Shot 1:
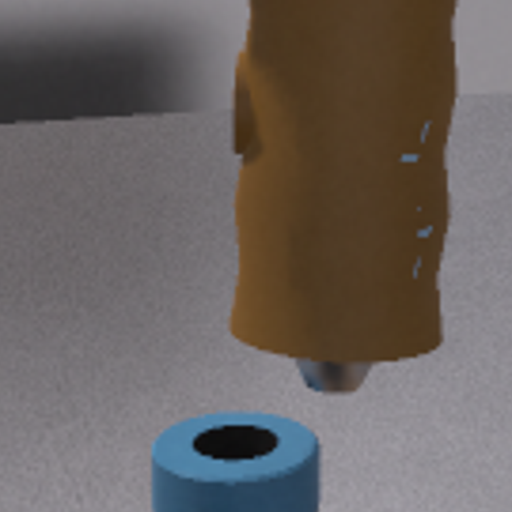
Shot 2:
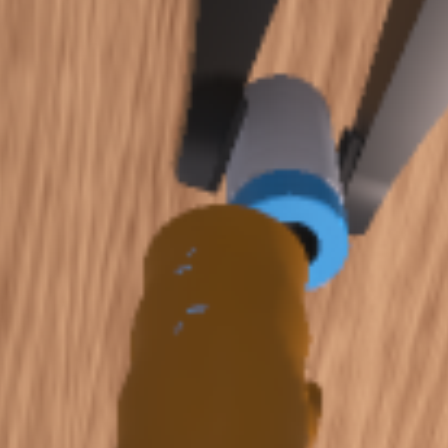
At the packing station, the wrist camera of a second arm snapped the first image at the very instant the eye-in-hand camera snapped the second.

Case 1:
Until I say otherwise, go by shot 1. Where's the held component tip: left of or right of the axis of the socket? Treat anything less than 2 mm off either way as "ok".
right

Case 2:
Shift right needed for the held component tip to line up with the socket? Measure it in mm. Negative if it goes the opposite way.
-10.9

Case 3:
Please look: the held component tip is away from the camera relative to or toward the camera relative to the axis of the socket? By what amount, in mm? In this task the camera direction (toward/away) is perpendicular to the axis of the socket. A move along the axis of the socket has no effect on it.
toward, 3.1 mm

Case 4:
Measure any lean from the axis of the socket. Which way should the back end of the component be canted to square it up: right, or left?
It should be canted left.

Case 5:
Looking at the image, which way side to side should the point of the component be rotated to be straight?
Right

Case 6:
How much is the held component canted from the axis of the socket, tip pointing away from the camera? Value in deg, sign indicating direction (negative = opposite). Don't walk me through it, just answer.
-1
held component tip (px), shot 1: [332, 384]
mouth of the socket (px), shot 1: [235, 441]
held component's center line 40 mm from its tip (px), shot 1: [350, 22]
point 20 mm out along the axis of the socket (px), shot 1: [234, 271]
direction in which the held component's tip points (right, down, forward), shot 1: [-0.05, 1.00, 0.09]
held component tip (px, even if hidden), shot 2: [228, 245]
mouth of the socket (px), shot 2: [288, 247]
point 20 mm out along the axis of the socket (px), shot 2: [294, 336]
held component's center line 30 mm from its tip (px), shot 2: [215, 396]
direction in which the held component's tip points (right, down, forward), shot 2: [0.01, -0.44, 0.90]
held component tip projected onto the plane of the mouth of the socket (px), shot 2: [228, 213]
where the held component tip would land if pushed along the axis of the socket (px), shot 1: [332, 452]

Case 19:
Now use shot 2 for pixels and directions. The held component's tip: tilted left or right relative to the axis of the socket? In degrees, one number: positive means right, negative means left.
3

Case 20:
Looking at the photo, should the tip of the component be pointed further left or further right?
It should be pointed further left.
